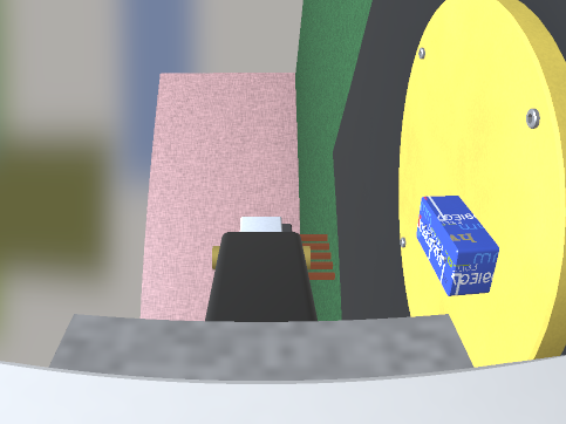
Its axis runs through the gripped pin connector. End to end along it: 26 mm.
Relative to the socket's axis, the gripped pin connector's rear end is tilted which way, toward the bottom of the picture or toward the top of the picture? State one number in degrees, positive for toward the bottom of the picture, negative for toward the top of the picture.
-1

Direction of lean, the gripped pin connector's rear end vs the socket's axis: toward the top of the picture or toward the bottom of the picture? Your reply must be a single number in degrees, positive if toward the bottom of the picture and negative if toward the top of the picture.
-1

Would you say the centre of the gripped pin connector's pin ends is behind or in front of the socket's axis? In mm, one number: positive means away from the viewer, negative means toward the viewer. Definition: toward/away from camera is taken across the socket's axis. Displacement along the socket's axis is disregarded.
-7

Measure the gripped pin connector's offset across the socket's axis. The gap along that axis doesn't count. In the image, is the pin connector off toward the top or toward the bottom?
Bottom

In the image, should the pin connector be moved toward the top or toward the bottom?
Top

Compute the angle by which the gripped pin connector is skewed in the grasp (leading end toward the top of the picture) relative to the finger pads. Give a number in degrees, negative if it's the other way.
-1

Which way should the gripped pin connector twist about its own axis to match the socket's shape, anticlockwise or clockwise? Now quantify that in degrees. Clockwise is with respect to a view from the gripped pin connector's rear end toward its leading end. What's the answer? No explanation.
1 degree anticlockwise

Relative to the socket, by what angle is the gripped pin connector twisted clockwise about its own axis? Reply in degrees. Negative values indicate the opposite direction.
1

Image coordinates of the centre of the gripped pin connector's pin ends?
(330, 255)

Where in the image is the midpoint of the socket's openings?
(434, 243)

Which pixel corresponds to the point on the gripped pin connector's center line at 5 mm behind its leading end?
(313, 255)

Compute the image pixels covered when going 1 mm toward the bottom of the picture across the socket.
3.3

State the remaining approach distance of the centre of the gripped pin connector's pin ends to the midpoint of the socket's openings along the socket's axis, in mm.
33 mm

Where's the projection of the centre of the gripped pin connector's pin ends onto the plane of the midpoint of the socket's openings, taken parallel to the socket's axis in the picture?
(442, 251)

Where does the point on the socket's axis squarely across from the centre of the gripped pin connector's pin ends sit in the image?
(327, 246)

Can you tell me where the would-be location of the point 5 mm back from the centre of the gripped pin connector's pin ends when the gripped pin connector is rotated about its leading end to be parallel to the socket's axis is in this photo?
(313, 256)
